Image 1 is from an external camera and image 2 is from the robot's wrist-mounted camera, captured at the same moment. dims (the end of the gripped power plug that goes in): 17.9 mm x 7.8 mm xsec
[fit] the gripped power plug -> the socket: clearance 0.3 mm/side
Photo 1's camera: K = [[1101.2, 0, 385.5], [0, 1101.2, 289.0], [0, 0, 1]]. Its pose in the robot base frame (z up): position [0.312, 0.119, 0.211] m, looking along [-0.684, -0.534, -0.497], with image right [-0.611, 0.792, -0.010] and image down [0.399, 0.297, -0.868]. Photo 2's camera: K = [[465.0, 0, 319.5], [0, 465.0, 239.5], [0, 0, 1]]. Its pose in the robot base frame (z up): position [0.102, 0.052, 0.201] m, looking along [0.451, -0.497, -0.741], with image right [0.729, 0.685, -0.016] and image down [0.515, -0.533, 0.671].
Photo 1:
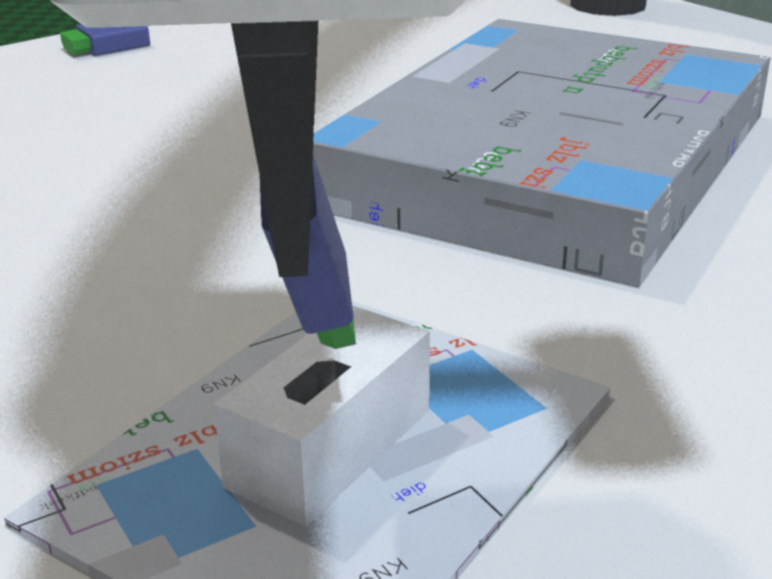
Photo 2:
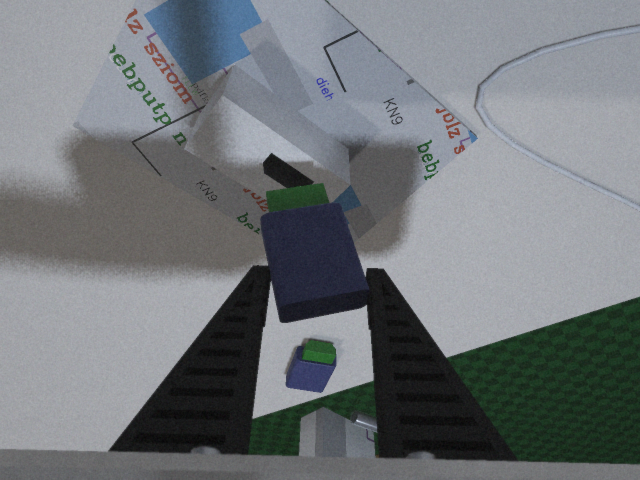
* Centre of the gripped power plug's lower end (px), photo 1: (336, 319)
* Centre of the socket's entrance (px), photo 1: (314, 379)
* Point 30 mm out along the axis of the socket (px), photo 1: (308, 266)
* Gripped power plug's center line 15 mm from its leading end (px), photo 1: (318, 272)
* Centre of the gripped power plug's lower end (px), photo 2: (294, 194)
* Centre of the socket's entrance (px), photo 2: (286, 175)
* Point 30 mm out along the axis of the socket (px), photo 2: (279, 231)
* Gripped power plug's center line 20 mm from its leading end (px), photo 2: (308, 246)
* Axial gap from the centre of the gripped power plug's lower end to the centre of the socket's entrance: 18.6 mm
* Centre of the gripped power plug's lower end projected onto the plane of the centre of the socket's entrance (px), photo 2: (297, 162)
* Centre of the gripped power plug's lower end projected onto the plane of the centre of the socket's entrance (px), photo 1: (338, 388)
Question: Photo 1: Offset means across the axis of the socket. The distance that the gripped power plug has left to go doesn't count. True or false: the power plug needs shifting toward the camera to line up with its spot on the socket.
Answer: False
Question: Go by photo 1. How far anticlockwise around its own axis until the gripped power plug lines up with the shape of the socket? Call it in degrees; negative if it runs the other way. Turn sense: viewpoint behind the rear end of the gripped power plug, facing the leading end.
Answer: -38
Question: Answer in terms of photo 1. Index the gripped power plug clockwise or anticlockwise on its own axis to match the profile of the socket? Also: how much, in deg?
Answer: 38° clockwise
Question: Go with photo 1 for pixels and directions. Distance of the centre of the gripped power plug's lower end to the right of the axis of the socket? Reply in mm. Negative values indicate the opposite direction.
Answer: +5.5
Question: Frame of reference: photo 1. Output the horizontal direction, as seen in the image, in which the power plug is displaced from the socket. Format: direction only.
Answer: right
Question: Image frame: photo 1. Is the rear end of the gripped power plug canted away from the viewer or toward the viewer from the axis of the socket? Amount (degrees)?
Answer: 15° toward
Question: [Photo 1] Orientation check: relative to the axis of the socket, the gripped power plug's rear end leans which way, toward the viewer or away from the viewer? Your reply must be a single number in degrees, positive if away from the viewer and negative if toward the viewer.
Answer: -15
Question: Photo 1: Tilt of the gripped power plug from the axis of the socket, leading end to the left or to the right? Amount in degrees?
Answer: 13° right
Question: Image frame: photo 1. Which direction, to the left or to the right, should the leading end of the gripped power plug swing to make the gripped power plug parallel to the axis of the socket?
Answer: Left
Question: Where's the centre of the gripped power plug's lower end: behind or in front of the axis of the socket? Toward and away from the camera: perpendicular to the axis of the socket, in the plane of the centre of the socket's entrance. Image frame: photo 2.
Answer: In front
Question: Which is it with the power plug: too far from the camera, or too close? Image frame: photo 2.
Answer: Too close to the camera, 5.9 mm.
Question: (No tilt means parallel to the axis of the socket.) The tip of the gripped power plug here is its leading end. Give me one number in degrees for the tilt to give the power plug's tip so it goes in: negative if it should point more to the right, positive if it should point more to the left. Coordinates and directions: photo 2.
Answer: -16°
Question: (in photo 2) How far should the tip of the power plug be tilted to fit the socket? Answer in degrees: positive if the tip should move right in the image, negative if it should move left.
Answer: +16°
